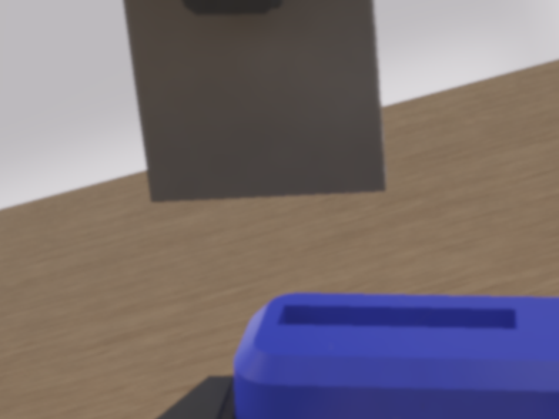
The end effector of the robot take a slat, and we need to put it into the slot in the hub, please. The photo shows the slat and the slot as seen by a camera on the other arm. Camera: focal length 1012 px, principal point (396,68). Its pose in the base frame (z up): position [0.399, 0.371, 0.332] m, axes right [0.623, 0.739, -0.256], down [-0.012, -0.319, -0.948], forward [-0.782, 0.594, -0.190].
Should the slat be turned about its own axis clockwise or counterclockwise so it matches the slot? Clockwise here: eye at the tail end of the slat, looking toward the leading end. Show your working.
Across its leading end, its midline runs from (155,195) to (386,184)
Matched to the slot, that would run from (156,193) to (386,186)
So it's rolled about 2° counterclockwise
Answer: clockwise
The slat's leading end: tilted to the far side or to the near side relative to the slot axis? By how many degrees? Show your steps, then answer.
If it were straight, the slat would be seen about 70° from end-on
It's seen about 67° from end-on
Its tail end leans 70 - 67 = 3° to the near side, so its leading end points to the far side
Answer: far side, 3°
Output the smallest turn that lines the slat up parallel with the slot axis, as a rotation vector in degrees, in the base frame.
[-4, -1, 1]
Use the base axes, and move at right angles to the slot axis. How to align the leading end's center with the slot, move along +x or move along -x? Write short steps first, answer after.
Move right ≈ 15.4 mm, along [0.57, 0.79, -0.24]
Move to the far side ≈ -3.2 mm, along [-0.80, 0.60, 0.05]
x: 15.4 × 0.57 + -3.2 × -0.8 = 11.3 mm
Answer: +x
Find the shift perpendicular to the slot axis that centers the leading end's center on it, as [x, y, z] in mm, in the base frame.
[11.3, 10.1, -3.9]
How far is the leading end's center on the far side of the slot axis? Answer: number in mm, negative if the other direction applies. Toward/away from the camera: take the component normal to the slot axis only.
+3.2
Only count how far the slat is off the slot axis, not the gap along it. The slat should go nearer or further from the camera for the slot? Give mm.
Nearer, 3.2 mm.
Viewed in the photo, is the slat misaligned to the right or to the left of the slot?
Left
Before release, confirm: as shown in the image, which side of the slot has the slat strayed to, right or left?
Left
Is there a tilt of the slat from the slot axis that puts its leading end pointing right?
yes
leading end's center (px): (270,190)
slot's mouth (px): (397,316)
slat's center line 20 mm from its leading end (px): (254,34)
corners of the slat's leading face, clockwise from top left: (159,188), (386,177), (385,192), (150,203)
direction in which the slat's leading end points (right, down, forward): [0.06, 0.96, 0.29]
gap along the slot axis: 16.2 mm
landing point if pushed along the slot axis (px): (275,310)
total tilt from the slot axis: 4°
